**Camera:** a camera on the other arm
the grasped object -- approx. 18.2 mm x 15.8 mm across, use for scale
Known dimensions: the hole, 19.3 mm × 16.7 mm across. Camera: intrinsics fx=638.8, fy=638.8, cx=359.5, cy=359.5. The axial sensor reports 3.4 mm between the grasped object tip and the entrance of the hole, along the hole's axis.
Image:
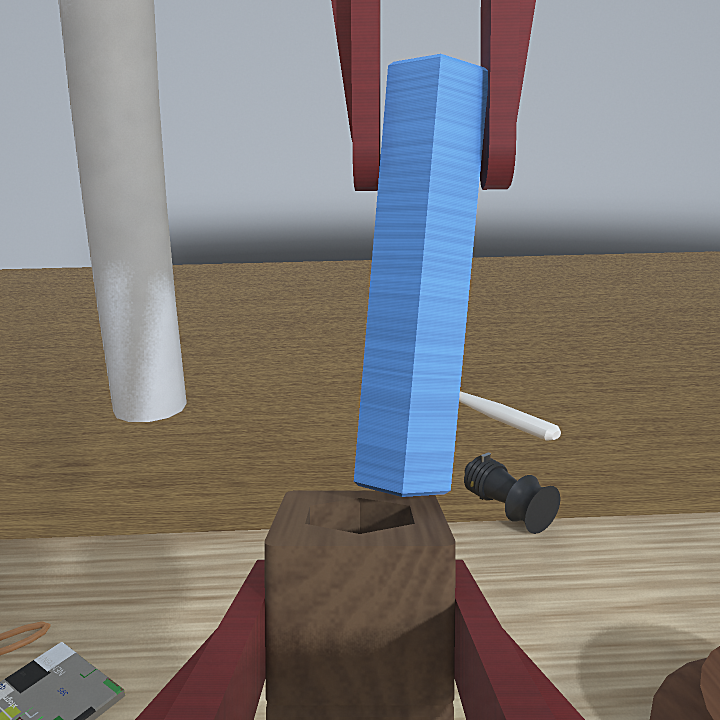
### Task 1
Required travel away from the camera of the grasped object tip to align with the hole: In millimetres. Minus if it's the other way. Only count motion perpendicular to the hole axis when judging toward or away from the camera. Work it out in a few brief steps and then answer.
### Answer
Tip at (401, 483), hole at (360, 514)
Gap along the axis ≈ 3.4 mm
Pushed straight in, it lands at (401, 503)
Its miss has a component of 11.3 px farther from the camera
Scale that way ≈ 1.75 px/mm
Offset = 11.3 / 1.75 = 6.5 mm
=> -6.5
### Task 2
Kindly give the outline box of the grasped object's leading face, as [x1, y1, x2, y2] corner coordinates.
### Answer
[358, 472, 444, 496]
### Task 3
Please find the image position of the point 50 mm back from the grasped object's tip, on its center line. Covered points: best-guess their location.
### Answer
(427, 185)
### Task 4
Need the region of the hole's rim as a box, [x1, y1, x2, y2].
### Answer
[305, 498, 414, 532]
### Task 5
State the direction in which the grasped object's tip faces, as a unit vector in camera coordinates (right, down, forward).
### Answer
[-0.08, 0.99, 0.06]
